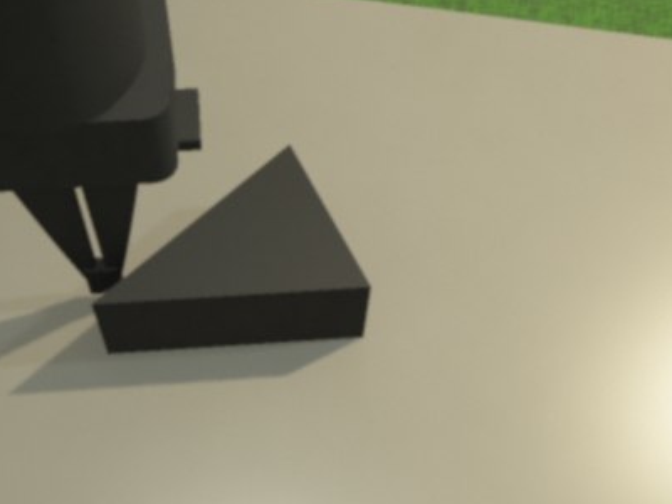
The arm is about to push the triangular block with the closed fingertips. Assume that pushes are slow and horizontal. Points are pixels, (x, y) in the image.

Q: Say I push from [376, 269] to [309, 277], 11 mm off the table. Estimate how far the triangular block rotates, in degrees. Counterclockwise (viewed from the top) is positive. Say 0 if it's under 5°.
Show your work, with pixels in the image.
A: In the image, it goes mostly left.
The center of mass is at [253, 270]. Projected to the push's height, it's at [254, 283].
The push's line passes through the center of mass.
Pushing left, through the center of mass, slides it with almost no turn.
Answer: 0
